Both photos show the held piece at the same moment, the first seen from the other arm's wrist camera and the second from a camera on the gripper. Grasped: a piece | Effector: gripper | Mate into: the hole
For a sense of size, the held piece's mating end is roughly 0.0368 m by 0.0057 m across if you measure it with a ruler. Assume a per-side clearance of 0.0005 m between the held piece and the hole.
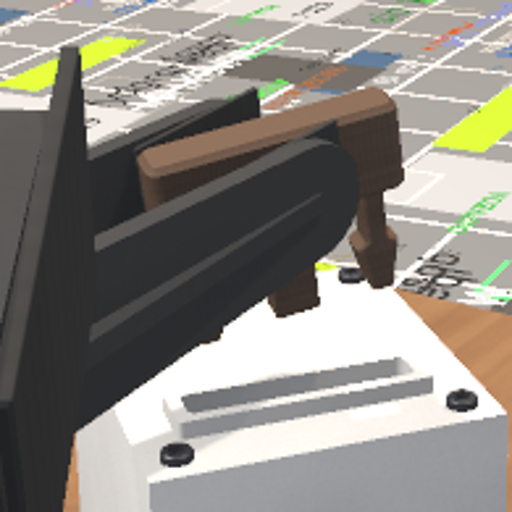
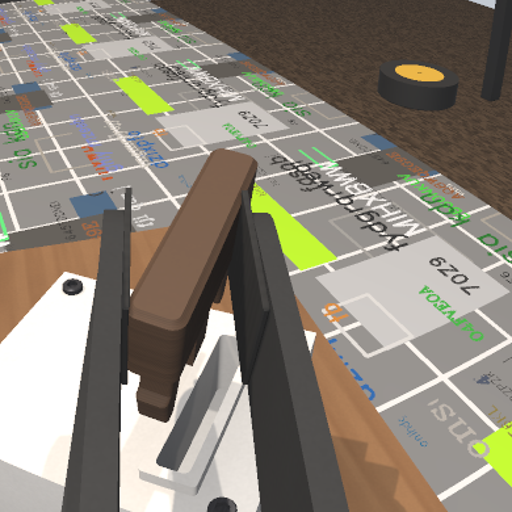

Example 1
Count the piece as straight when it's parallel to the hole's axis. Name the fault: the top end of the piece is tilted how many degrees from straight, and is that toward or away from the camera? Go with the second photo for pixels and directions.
10 degrees toward the camera
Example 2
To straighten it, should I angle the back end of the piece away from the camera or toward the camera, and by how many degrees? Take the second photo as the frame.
Away from the camera, 10 degrees
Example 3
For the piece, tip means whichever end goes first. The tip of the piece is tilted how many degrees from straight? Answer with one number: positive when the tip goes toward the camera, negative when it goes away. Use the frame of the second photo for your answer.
-10°
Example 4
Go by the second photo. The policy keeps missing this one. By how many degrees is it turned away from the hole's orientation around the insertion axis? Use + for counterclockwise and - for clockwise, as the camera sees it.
2°
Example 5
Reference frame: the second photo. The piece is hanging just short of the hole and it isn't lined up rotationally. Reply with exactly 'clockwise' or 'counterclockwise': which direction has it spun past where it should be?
counterclockwise
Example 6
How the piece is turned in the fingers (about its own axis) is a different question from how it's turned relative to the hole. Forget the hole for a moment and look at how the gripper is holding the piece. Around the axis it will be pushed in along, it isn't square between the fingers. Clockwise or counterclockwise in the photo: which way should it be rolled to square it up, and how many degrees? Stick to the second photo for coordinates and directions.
counterclockwise, 23 degrees
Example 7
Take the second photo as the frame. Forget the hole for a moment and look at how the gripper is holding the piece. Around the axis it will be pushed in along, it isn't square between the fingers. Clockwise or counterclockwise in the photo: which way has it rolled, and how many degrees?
clockwise, 23 degrees
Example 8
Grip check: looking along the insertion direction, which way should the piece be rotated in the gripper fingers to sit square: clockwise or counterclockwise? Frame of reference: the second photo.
Counterclockwise
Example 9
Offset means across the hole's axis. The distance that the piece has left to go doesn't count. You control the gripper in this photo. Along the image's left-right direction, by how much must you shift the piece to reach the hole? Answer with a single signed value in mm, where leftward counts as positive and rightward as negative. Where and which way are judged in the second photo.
-4 mm
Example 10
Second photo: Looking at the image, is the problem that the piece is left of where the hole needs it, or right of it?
It's left of it.
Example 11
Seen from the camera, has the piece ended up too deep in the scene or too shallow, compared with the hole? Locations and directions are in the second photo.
Too deep
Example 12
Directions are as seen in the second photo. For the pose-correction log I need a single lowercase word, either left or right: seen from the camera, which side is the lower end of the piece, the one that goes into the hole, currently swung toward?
left
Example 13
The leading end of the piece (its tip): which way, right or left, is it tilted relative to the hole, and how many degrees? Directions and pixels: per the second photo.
Left, 5°
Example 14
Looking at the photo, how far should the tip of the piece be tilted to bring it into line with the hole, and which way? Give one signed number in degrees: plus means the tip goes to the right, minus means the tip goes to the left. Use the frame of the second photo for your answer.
5°
